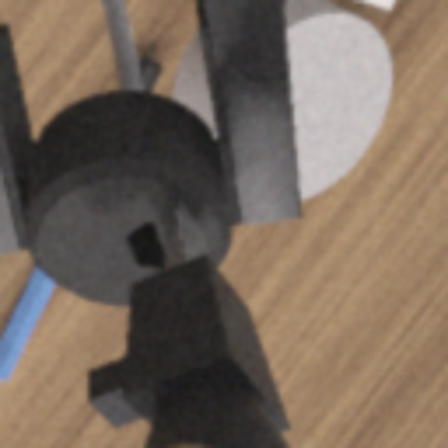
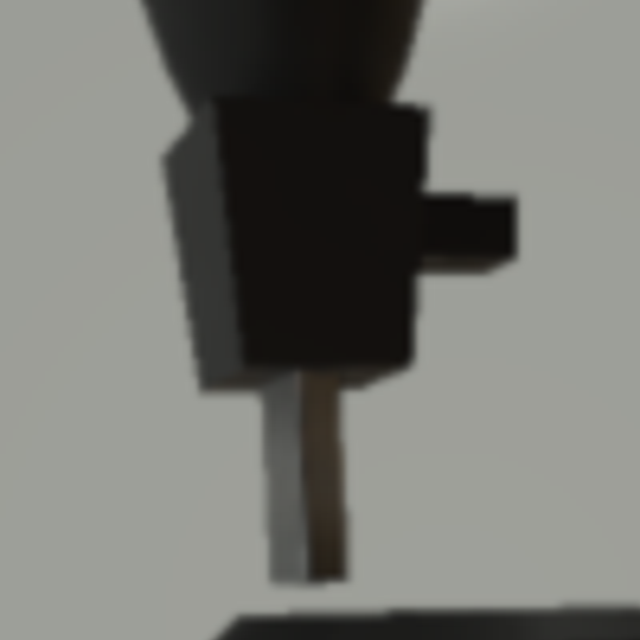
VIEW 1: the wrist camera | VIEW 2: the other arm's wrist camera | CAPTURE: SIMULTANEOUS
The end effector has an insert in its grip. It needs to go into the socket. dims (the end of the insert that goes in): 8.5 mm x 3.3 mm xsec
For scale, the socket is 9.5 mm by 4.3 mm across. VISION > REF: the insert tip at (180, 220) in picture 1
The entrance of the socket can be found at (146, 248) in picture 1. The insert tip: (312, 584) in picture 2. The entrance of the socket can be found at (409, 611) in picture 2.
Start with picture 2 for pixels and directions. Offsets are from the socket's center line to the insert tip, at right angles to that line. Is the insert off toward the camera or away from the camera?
toward the camera

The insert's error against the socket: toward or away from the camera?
Toward

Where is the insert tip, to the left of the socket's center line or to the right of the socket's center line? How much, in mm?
5.8 mm left

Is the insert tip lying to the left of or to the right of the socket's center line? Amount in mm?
5.8 mm left

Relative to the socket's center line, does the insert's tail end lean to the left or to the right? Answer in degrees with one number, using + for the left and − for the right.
1

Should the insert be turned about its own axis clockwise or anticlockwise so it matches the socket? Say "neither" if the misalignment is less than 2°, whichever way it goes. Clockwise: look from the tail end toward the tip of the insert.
Clockwise
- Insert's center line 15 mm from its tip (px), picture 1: (194, 318)
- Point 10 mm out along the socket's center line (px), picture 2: (405, 450)
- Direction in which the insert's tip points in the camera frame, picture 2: [0.05, 1.00, 0.02]
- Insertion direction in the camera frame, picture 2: [0.02, 1.00, 0.03]
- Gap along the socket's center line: 1.9 mm
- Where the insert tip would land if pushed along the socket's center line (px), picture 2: (313, 615)
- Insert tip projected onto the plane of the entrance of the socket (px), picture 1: (178, 209)

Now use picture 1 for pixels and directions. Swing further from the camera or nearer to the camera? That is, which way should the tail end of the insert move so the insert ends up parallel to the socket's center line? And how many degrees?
1° nearer

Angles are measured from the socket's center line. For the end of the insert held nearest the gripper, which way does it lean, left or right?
right

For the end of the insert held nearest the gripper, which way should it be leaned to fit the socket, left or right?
left
